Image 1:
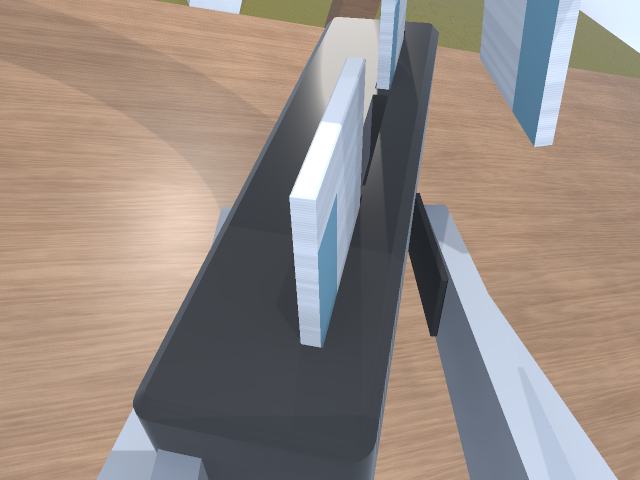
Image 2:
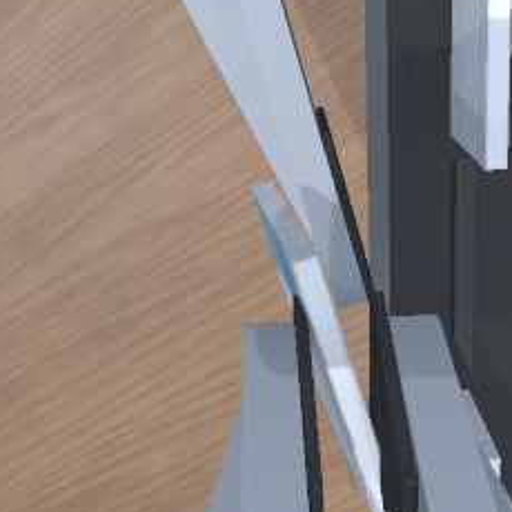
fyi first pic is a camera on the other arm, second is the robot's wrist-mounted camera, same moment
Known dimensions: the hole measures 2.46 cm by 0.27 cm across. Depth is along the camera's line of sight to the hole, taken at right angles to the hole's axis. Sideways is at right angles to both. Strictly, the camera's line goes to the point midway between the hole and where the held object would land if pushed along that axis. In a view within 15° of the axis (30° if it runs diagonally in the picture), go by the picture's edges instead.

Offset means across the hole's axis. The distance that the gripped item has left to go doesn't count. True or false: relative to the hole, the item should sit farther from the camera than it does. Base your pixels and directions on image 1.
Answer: True

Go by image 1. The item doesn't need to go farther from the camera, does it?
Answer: Yes, it does.

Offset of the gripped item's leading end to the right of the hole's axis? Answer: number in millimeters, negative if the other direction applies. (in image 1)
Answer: +19

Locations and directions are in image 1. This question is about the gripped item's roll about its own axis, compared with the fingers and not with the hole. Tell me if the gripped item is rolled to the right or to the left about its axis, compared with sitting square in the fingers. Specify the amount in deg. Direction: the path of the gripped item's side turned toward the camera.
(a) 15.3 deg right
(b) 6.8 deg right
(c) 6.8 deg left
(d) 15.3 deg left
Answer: a

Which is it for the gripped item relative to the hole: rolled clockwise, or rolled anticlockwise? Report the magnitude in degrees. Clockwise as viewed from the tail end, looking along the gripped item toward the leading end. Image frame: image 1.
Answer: 15.3 deg anticlockwise

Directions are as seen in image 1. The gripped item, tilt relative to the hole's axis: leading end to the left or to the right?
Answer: right

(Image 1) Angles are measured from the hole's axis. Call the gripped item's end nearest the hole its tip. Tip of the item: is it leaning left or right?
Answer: Right.
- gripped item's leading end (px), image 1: (511, 97)
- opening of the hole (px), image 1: (369, 135)
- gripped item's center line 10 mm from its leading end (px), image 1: (521, 22)
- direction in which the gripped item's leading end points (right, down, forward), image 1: [0.12, 0.73, 0.68]
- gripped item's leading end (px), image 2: (295, 291)
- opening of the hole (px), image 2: (461, 269)
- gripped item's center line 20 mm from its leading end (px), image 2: (326, 351)
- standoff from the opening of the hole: 9 mm
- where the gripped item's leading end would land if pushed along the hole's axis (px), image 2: (293, 269)
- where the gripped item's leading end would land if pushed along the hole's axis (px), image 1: (497, 152)
